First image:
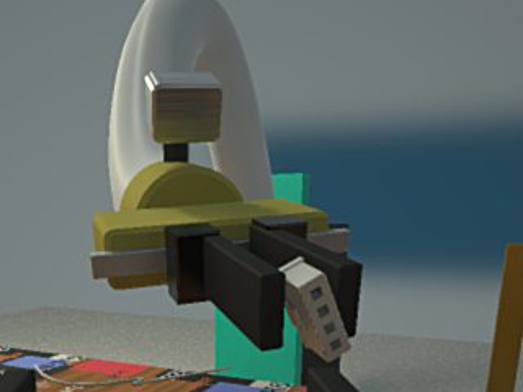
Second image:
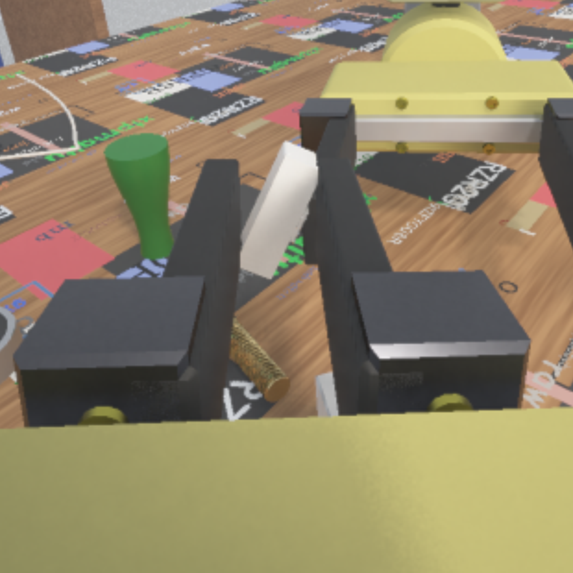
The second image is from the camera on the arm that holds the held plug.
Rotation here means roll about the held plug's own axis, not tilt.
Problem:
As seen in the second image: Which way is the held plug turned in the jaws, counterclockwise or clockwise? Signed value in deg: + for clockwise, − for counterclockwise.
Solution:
24

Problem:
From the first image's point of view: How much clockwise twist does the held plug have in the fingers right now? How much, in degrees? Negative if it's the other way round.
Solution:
-24

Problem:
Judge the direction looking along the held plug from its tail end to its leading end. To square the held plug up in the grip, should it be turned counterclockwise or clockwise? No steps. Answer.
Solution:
Counterclockwise

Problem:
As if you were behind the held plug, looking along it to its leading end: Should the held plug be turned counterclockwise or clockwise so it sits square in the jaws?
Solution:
Counterclockwise
